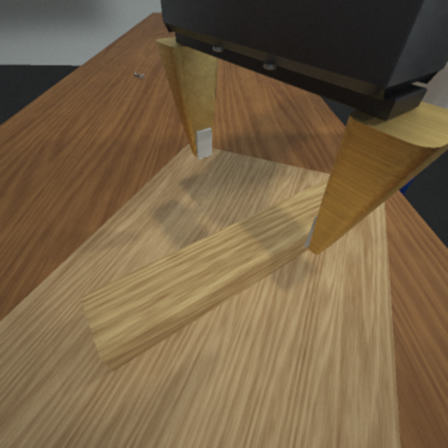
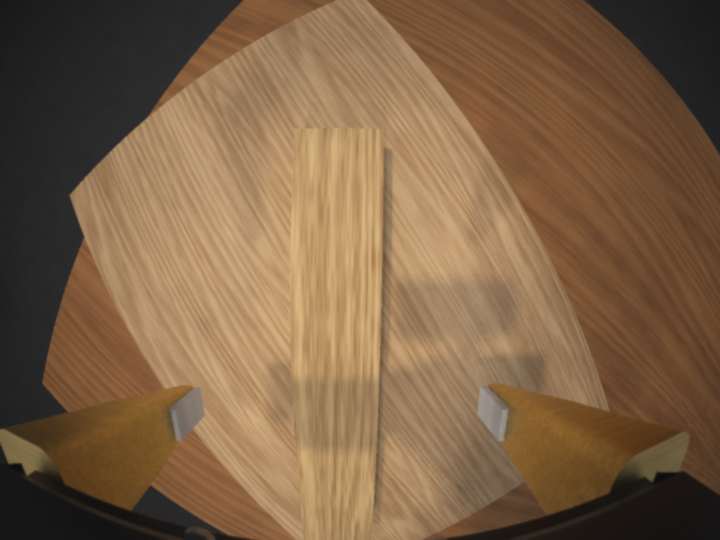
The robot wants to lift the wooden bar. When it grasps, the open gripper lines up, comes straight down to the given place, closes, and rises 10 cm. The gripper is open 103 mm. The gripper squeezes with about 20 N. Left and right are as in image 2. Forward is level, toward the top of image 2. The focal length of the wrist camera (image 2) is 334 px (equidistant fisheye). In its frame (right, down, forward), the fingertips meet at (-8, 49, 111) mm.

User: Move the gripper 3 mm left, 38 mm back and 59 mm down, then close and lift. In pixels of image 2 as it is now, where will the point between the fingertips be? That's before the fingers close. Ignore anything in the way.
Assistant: (338, 422)

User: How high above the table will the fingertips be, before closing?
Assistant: 12 mm

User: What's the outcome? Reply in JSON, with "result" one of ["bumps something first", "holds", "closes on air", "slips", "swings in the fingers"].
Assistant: {"result": "holds"}

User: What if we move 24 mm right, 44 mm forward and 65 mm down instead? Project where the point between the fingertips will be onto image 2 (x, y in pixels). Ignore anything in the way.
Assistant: (388, 274)

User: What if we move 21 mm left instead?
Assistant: (278, 406)

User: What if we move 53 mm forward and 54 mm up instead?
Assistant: (318, 261)

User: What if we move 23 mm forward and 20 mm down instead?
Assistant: (339, 332)
